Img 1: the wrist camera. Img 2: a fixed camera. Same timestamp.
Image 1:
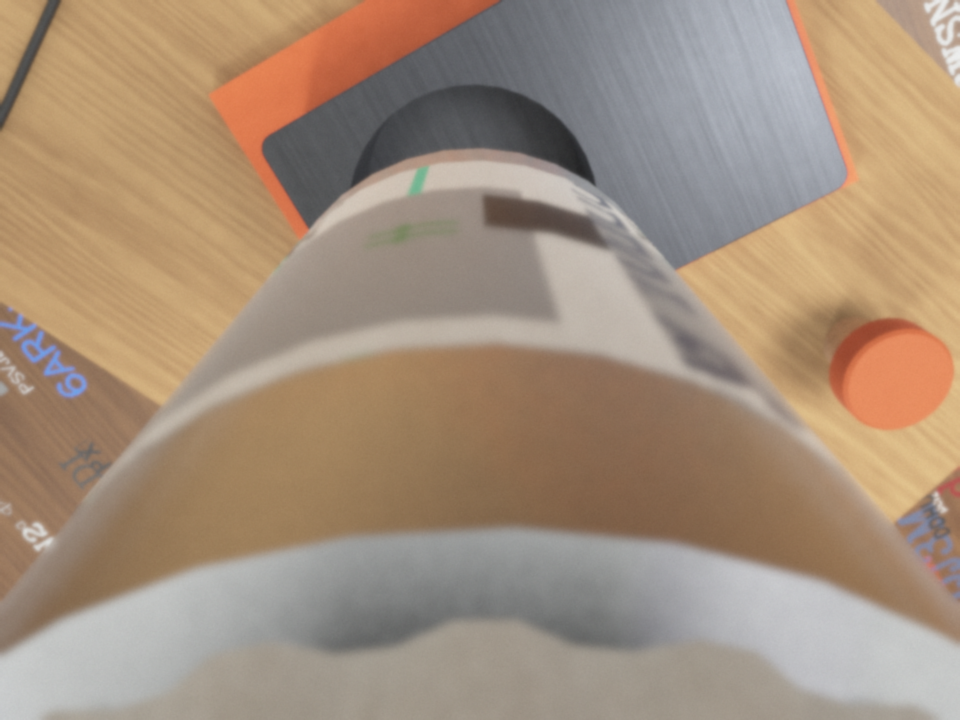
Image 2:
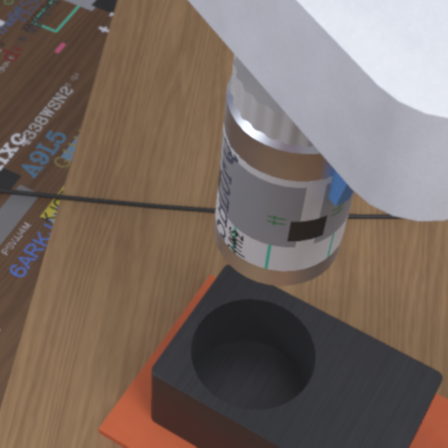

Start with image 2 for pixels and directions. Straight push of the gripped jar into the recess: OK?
Yes. It's lined up and straight, so slide it straight in.
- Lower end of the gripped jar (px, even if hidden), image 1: (474, 345)
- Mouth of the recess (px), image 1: (473, 216)
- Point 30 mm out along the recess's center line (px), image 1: (474, 250)
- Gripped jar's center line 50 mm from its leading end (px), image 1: (477, 633)
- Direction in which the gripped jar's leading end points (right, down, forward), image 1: [-0.01, -0.37, 0.93]
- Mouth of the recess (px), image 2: (253, 352)
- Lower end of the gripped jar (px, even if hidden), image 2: (277, 235)
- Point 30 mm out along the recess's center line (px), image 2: (259, 315)
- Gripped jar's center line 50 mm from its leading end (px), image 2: (292, 146)
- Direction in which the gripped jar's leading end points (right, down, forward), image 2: [-0.04, 0.62, 0.78]
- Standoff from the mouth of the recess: 84.4 mm
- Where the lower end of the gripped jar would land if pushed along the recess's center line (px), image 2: (257, 350)
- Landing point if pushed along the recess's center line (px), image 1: (473, 206)
